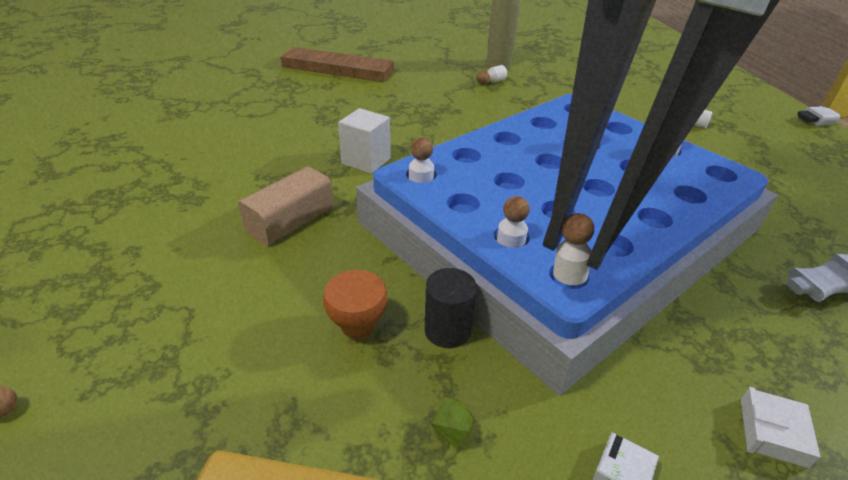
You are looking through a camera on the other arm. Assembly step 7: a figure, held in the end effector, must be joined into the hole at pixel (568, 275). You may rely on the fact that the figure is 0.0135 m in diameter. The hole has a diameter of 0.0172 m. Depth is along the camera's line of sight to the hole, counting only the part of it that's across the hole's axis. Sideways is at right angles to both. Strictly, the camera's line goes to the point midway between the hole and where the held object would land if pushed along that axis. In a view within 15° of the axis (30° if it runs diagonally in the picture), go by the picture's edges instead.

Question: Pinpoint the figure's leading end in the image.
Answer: [570, 274]
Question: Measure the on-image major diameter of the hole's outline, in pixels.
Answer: 41
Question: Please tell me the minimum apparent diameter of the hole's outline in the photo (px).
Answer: 26
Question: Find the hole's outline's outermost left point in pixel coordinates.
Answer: [549, 269]
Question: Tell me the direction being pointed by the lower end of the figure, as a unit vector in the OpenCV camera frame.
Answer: [0.04, 0.80, 0.60]
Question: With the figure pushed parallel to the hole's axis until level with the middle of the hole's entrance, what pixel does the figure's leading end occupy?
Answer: [564, 294]
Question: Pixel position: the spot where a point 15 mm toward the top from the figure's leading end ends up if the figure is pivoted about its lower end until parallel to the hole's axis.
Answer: [578, 246]
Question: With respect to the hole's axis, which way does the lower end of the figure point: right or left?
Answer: Right
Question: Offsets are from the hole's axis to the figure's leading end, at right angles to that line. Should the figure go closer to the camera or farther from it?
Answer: Farther
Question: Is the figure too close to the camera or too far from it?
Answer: Too close
